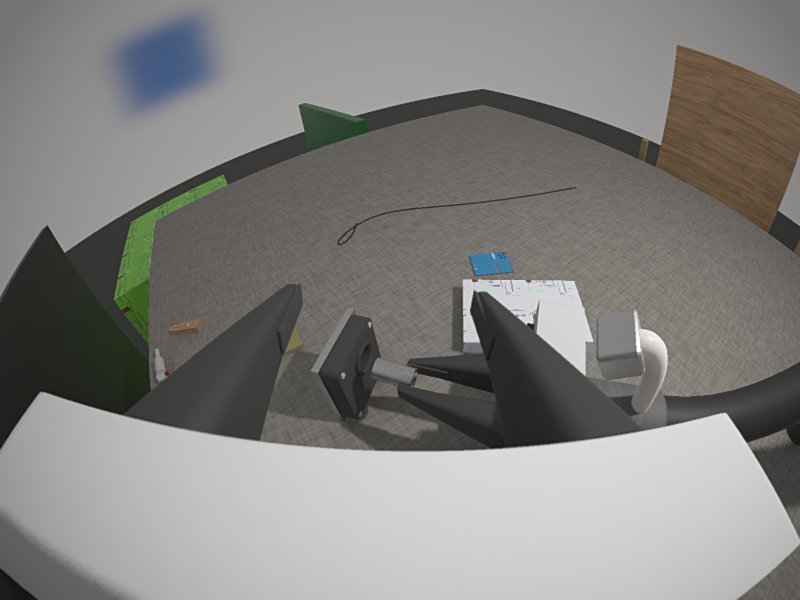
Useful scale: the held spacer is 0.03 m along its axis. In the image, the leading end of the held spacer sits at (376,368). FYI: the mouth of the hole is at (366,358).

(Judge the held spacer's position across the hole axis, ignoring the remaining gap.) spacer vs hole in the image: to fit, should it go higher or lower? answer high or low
high
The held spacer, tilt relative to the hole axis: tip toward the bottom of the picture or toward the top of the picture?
up
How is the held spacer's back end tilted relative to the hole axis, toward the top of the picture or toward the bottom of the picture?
down
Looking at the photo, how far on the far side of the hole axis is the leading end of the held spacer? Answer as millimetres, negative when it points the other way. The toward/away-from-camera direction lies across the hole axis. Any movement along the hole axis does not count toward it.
-19
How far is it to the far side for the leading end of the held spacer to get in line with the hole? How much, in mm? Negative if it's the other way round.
+19
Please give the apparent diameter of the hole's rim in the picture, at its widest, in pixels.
25
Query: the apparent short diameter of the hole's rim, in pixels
9
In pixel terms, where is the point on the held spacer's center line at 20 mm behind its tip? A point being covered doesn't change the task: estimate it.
(401,375)
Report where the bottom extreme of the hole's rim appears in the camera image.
(363,370)
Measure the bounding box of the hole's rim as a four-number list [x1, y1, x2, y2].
[361, 346, 372, 370]
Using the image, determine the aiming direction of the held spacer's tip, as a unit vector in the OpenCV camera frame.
[-0.93, -0.23, 0.28]
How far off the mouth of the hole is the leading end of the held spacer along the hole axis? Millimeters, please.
17 mm
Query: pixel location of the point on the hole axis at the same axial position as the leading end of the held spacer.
(385,363)
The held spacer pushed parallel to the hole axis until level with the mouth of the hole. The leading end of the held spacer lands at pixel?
(356,363)
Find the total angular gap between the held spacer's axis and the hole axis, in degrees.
4
